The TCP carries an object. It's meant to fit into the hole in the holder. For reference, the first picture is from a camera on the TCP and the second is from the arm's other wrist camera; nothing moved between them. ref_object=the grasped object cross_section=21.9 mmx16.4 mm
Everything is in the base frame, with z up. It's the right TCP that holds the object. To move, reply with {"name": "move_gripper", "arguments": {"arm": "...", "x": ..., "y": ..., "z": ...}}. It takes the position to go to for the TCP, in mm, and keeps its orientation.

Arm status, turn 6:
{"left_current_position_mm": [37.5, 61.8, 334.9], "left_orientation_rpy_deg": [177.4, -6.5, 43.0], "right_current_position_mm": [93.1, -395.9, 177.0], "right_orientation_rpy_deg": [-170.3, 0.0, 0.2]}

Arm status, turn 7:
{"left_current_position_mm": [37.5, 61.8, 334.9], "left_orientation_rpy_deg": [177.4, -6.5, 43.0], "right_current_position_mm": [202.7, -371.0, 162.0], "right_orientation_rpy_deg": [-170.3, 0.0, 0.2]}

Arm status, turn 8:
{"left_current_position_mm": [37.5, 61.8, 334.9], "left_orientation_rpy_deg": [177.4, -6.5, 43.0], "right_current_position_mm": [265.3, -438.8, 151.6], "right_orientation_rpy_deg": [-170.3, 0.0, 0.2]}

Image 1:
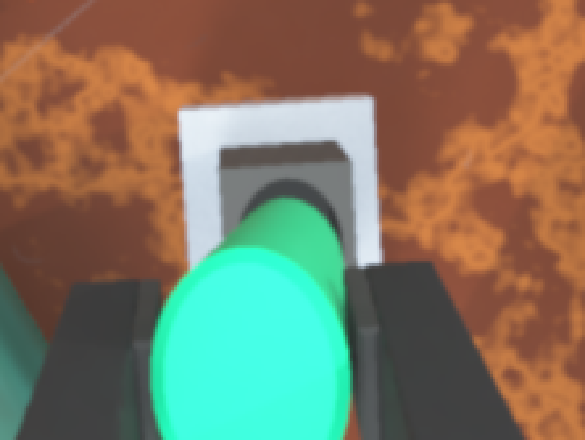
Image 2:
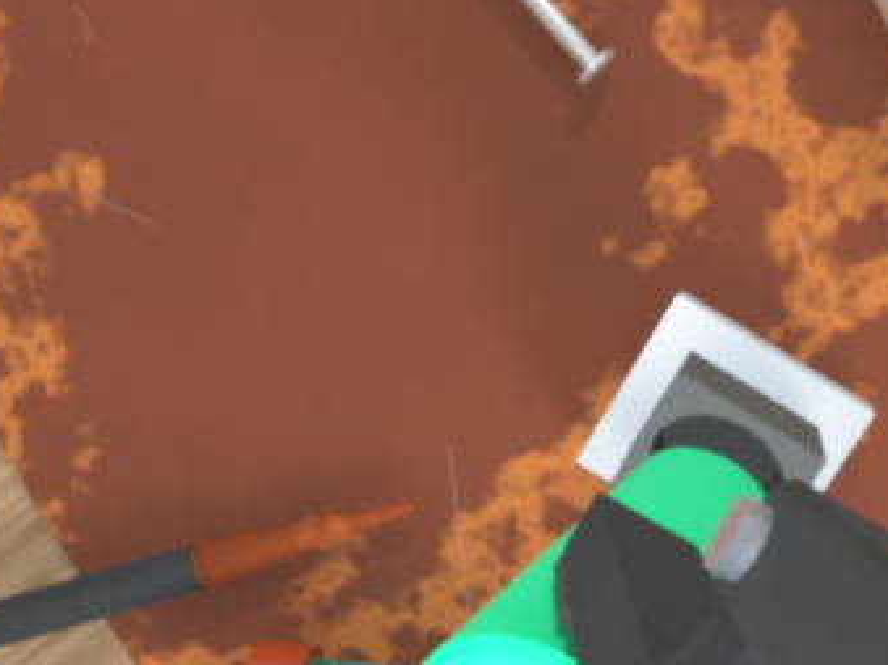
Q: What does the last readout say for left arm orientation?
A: [177.4, -6.5, 43.0]
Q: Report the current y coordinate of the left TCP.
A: 61.8 mm
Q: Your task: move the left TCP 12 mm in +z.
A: {"name": "move_gripper", "arguments": {"arm": "left", "x": 37.5, "y": 61.8, "z": 346.9}}
